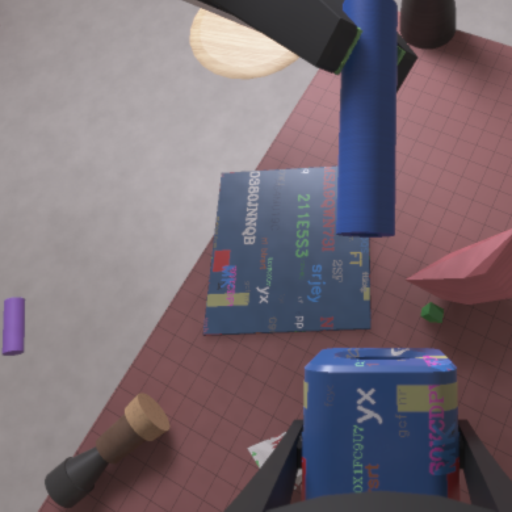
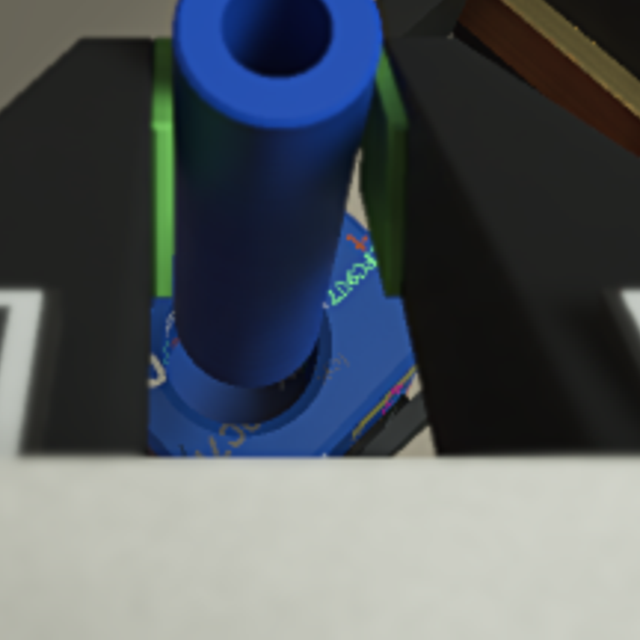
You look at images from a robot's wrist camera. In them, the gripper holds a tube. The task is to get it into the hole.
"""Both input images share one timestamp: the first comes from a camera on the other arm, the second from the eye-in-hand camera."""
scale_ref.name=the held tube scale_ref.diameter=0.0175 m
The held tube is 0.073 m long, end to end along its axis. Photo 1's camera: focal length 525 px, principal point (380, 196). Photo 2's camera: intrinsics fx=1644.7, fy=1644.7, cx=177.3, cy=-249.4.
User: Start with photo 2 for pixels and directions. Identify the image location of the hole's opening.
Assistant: (239, 339)

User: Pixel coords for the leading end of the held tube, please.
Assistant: (247, 311)

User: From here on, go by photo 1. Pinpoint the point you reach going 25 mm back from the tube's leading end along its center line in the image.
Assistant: (367, 152)

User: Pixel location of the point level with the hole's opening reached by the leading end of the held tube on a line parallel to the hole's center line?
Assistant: (365, 352)

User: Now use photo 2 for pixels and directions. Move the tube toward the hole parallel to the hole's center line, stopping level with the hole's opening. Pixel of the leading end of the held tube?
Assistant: (238, 386)

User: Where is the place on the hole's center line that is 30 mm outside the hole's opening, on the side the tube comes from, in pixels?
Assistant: (247, 269)

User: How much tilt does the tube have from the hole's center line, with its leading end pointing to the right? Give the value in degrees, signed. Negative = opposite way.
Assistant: 0

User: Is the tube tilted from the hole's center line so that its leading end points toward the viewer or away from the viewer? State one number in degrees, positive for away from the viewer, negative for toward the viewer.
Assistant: -1

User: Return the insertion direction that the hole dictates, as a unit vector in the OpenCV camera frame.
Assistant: [0.00, 0.58, 0.81]

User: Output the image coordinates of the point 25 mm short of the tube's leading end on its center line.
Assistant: (255, 236)

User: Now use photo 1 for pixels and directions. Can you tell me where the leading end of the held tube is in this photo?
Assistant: (365, 234)

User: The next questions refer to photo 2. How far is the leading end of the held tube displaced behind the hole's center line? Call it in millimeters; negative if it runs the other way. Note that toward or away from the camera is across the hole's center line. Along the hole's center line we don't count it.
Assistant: -6.2

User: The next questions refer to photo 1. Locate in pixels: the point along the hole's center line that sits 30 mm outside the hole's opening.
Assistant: (380, 245)

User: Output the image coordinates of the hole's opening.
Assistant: (380, 354)
